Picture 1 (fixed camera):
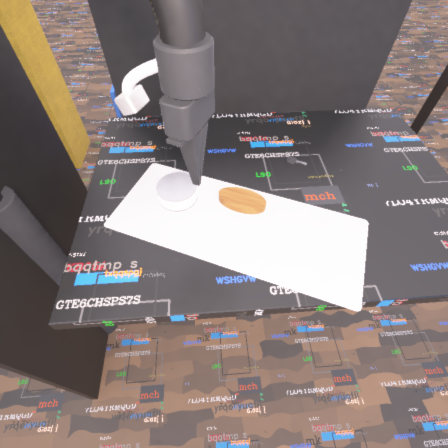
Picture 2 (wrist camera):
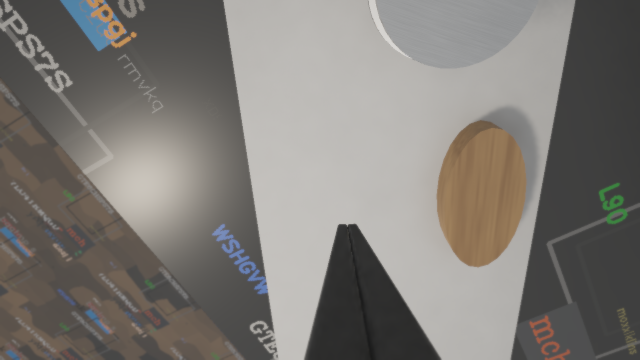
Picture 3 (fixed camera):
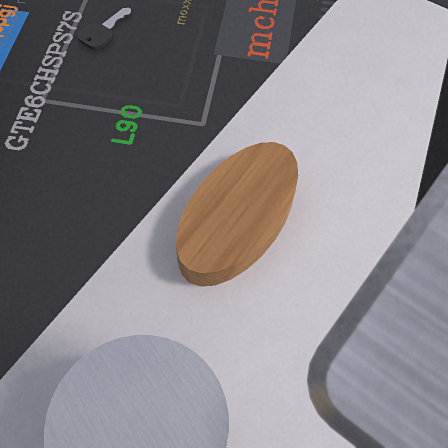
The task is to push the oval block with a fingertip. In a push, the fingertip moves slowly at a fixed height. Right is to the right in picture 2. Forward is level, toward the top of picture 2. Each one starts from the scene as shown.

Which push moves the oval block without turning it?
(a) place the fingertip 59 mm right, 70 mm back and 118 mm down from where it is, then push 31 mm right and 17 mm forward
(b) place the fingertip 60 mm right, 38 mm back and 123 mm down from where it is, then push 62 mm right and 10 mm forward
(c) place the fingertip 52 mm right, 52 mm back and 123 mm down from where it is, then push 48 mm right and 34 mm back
(a)
